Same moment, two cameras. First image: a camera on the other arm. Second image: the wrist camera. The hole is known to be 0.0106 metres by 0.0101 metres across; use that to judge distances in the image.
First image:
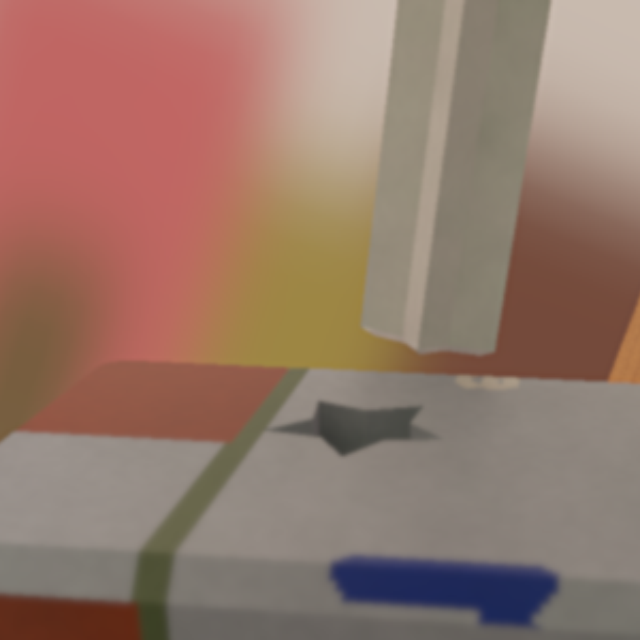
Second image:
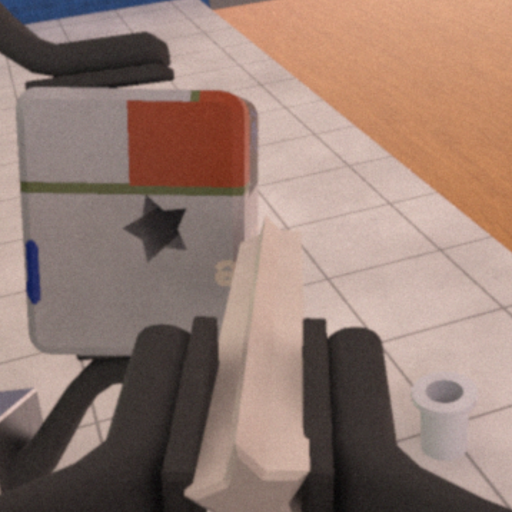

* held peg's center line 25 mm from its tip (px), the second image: [268, 296]
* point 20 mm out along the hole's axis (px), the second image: [134, 247]
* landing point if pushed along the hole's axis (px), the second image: [273, 244]
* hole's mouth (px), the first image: [358, 425]
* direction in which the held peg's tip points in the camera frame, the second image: [-0.02, -0.34, 0.94]
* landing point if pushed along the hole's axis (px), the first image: [430, 349]
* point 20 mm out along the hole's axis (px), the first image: [354, 49]

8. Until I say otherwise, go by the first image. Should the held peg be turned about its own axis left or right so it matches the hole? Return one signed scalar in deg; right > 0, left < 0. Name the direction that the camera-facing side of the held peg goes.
4.8

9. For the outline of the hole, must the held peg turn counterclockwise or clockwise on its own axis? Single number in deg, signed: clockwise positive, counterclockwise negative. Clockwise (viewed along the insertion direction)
-4.8
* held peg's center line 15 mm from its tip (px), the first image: [462, 113]

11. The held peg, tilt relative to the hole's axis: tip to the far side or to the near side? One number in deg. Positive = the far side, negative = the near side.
0.6

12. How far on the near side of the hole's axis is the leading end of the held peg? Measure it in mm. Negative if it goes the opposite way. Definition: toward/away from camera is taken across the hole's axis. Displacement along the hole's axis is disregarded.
-17.3

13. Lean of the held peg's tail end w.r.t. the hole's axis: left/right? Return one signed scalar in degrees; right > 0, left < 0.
6.9

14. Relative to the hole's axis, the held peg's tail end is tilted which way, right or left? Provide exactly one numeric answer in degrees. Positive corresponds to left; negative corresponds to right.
-6.9
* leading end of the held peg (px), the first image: [430, 340]
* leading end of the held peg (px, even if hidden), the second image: [273, 245]
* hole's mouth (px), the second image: [157, 228]
